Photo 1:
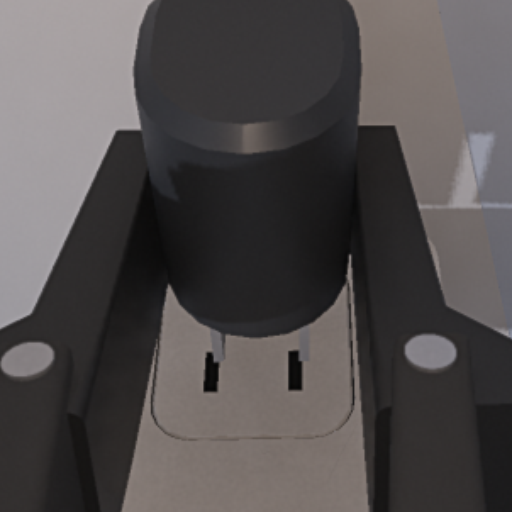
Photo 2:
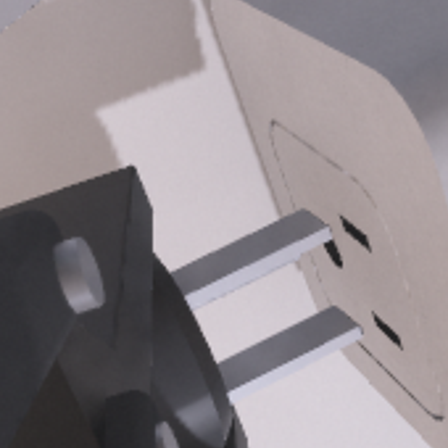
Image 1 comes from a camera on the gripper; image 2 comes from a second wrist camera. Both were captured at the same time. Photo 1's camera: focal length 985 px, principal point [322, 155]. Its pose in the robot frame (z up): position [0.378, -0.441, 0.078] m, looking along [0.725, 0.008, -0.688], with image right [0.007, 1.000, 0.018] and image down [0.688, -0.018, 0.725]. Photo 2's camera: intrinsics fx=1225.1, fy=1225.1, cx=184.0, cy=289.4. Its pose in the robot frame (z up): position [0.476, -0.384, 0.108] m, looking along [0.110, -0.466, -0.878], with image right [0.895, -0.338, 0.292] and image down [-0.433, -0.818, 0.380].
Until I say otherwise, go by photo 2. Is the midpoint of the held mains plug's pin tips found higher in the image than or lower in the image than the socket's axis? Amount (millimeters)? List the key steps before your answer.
Tip at [315, 255], socket at [351, 265]
Gap along the axis ≈ 2.7 mm
Pushed straight in, it lands at [336, 245]
Its miss has a component of 24.7 px toward the top of the picture
Scale that way ≈ 8.98 px/mm
Offset = 24.7 / 8.98 = 2.8 mm
Answer: 2.8 mm higher
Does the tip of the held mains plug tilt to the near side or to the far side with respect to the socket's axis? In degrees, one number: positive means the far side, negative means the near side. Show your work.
If it were straight, the held mains plug would be seen about 77° from end-on
It's seen about 74° from end-on
Its back end leans 77 - 74 = 3° to the near side, so its tip points to the far side
Answer: +3
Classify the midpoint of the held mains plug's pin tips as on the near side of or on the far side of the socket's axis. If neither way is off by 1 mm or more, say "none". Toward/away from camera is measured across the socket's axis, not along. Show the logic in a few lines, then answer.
Photo 2: tip at [315, 255], socket at [351, 265]
Photo 1: tip at [262, 314], socket at [254, 342]
Let g be the gap along the axis, d the offset away from photo 2's camera, and s the offset downward in photo 2
s ≈ -2.7 mm
In photo 2 it looks 3.1 mm out along the axis: 0.97 g + 0.24 d = 3.1
In photo 1 it looks 4.0 mm out along the axis: 0.54 g + 0.77 d - 0.33 s = 4.0
Solving: g = 2.7 mm, d = 2.2 mm
Answer: Far side
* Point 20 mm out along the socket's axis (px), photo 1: [246, 263]
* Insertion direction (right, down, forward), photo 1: [0.01, 0.69, 0.73]
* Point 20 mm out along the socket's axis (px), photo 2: [190, 345]
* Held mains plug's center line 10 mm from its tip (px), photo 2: [237, 294]
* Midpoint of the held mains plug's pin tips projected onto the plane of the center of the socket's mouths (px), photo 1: [263, 324]
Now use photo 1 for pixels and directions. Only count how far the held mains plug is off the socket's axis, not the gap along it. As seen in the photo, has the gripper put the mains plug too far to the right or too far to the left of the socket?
It has put it too far to the right.
